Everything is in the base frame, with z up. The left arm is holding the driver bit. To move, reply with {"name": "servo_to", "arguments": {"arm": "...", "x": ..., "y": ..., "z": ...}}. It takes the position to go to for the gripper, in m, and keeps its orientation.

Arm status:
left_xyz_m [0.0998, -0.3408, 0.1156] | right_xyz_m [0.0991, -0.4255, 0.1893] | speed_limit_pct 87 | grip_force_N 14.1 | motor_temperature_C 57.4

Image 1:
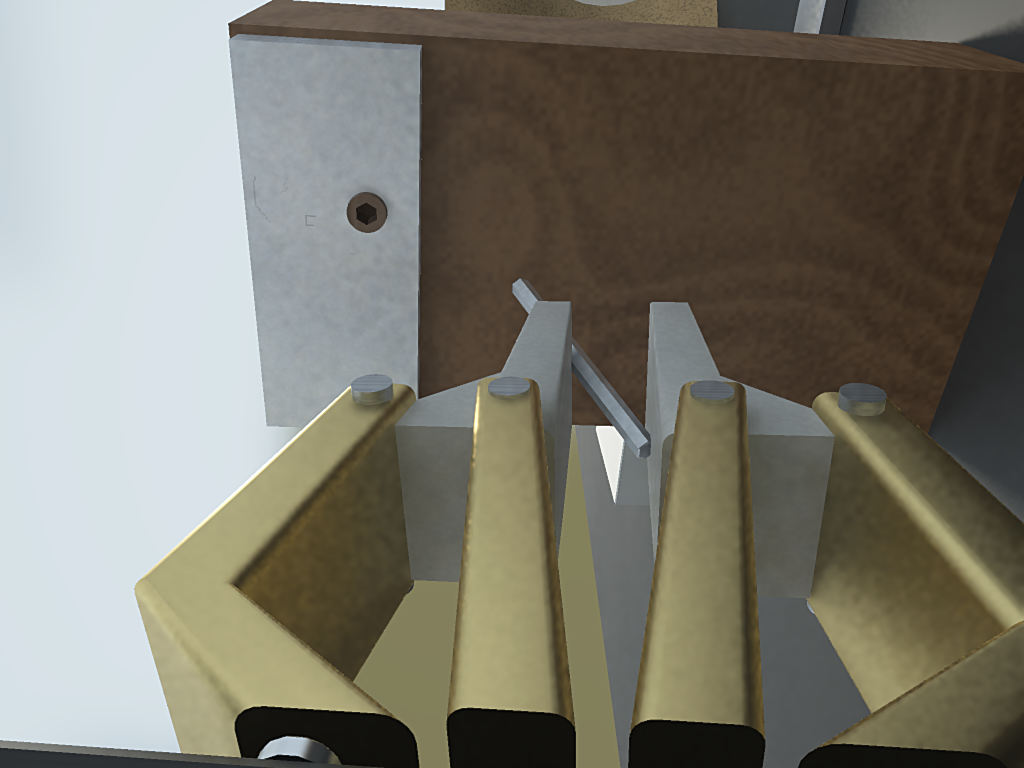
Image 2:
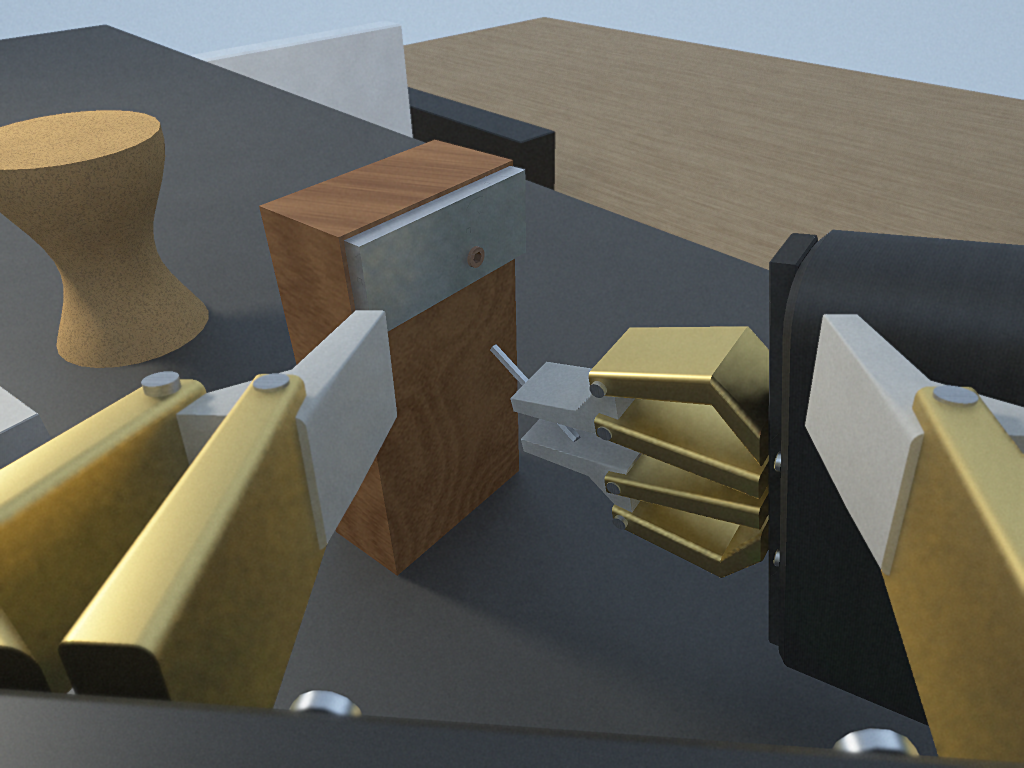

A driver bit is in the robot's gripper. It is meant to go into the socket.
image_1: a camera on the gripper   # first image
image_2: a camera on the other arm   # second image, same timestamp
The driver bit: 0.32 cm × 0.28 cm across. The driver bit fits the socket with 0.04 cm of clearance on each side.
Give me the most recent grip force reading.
14.1 N
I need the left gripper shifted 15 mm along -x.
{"name": "servo_to", "arguments": {"arm": "left", "x": 0.0848, "y": -0.3408, "z": 0.1156}}
